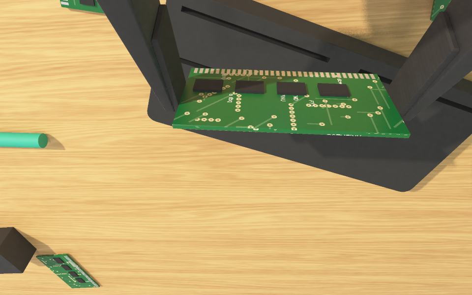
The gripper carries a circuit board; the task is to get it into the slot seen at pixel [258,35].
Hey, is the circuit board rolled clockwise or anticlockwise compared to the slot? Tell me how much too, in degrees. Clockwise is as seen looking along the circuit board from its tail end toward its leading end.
Anticlockwise, 18 degrees
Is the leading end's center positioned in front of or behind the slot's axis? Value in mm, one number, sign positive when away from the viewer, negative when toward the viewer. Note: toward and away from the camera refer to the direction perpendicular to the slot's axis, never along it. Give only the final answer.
+2.9
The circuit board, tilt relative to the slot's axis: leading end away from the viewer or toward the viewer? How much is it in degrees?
0 degrees
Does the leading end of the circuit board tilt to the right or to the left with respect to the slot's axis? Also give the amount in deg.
0 degrees
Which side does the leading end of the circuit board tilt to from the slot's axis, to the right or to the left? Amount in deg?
0 degrees
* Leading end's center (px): [282, 72]
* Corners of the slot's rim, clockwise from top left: [183, 6], [329, 57], [326, 62], [182, 11]
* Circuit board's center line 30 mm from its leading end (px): [288, 120]
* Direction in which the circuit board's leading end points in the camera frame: [0.06, -0.66, 0.75]
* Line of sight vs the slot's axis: 22 degrees
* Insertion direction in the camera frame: [0.06, -0.66, 0.75]
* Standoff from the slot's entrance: 29.4 mm
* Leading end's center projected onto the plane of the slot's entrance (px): [279, 40]
